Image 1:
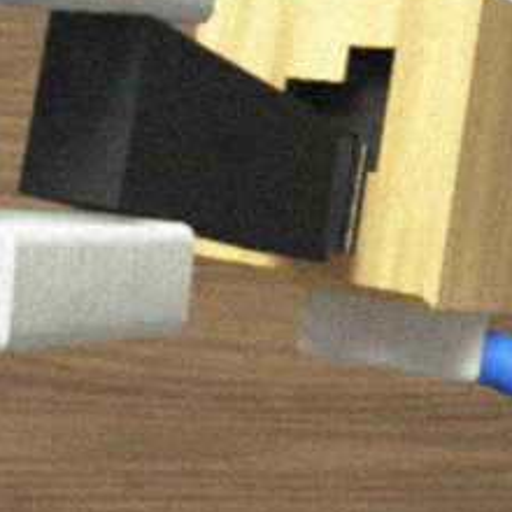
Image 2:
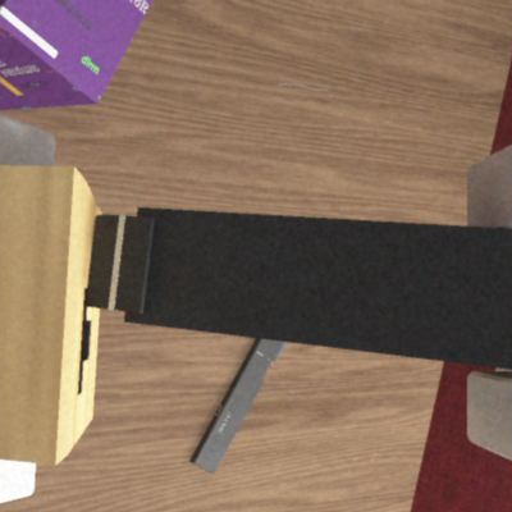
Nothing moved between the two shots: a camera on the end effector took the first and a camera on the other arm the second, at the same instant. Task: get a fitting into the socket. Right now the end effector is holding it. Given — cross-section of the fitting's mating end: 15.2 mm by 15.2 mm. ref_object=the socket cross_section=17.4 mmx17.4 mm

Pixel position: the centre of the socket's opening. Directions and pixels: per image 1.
(332, 105)
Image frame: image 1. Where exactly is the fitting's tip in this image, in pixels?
(314, 196)
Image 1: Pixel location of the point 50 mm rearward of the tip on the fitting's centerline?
(168, 138)
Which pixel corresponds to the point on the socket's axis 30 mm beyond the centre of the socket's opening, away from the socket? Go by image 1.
(209, 70)
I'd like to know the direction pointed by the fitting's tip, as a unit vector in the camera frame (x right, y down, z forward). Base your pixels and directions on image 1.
[0.41, 0.14, 0.90]
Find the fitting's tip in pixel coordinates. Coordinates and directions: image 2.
(103, 263)
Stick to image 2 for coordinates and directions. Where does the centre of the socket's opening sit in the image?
(85, 340)
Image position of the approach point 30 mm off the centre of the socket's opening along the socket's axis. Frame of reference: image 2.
(265, 352)
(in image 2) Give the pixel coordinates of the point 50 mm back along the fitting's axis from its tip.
(431, 293)
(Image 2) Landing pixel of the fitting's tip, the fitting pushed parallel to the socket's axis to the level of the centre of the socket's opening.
(90, 263)
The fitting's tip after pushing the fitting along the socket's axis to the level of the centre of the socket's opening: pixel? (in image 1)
(322, 198)
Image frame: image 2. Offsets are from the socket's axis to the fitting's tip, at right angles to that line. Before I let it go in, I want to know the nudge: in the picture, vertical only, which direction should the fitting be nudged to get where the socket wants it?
Down
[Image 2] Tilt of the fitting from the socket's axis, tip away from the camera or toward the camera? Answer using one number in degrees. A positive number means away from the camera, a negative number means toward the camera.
13.1
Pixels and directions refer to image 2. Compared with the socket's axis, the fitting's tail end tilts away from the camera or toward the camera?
toward
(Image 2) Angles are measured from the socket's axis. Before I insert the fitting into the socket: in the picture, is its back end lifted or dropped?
Dropped
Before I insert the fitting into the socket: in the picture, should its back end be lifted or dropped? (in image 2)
Lifted
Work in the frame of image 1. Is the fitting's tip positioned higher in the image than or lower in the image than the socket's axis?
lower
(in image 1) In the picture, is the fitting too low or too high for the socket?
It's too low in the picture.
